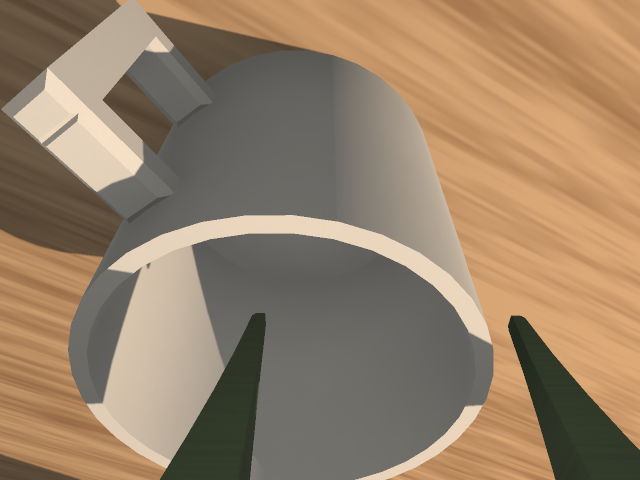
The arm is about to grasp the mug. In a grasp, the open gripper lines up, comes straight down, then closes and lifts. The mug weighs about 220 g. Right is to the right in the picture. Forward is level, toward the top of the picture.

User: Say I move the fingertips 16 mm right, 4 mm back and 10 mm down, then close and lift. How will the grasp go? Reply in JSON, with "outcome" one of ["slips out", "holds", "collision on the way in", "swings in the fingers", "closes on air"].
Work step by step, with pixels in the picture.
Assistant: Open fingertips: [332, 303] and [557, 305]
Their height above the table: 51 mm
Way in: clear.
The fingers overlap it by 30 mm from their tips.
Width at the pads: 4 mm
Once gripped, the pads press on it head-on.
Weight: about 220 g
Center of mass: [280, 230], 45 mm horizontally from the middle of where it's gripped
The pads can hold that.
Answer: {"outcome": "holds"}

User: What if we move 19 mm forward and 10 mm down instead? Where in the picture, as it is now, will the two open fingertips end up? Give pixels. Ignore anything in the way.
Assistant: [264, 228] and [515, 231]

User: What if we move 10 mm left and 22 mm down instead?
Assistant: [235, 259] and [449, 261]

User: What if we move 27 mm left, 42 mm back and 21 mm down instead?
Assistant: [192, 365] and [376, 367]
